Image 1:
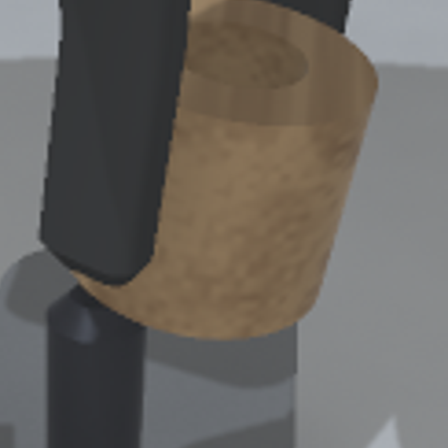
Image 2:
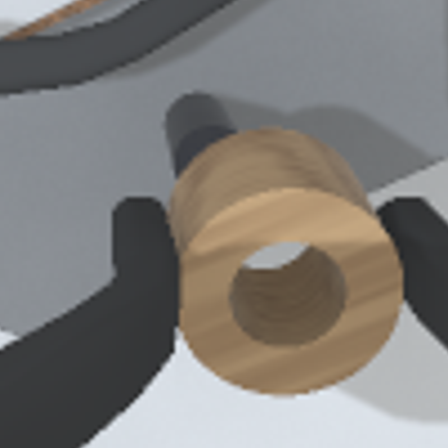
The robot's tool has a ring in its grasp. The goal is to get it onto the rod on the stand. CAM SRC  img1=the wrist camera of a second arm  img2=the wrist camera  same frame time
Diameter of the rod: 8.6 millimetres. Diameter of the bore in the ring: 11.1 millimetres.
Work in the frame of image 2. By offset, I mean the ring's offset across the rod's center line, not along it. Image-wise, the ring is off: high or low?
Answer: Low
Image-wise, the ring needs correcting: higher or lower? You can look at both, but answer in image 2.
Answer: Higher
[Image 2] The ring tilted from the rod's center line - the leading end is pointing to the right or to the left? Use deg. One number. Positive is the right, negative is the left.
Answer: 0
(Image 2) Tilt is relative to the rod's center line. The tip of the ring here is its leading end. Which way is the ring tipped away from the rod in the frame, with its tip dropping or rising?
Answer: rising
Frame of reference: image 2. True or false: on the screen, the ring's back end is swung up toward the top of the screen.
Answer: False
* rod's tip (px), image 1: (97, 294)
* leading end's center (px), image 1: (192, 260)
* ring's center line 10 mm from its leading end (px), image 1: (214, 156)
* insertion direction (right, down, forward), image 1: [-0.05, 0.84, 0.54]
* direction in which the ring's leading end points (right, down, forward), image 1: [-0.16, 0.79, 0.59]
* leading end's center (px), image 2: (265, 222)
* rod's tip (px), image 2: (212, 166)
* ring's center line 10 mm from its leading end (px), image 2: (276, 258)
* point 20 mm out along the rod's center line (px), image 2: (229, 208)
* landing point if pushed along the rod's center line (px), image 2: (262, 217)
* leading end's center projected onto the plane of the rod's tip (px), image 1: (190, 286)
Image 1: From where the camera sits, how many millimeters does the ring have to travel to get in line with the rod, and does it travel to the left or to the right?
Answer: 8 mm, to the left
